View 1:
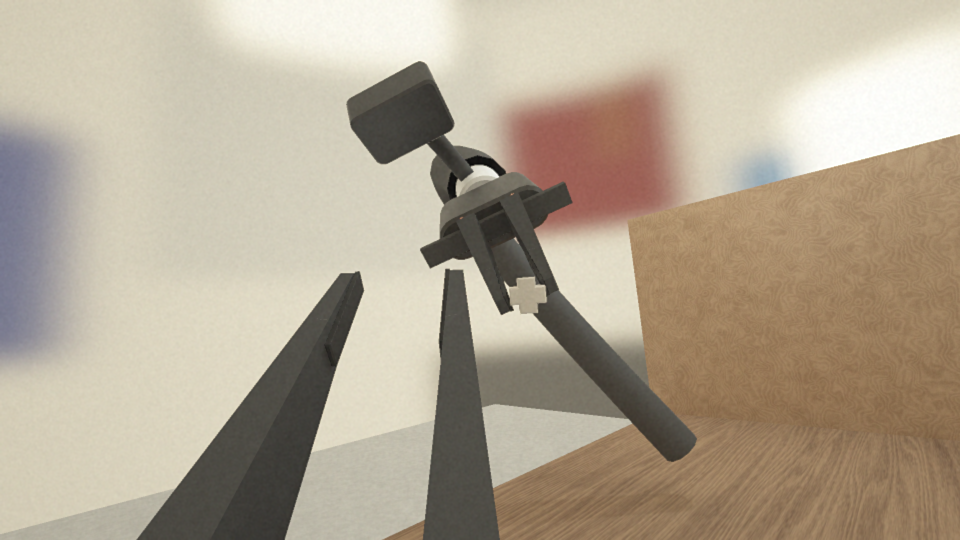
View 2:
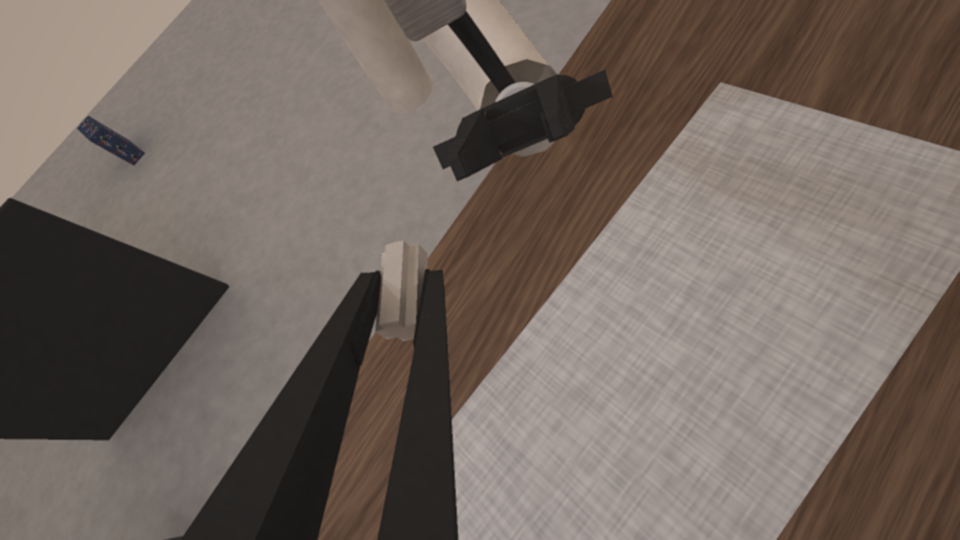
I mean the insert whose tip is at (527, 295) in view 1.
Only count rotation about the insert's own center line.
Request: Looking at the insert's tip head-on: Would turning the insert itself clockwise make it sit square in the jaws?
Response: no
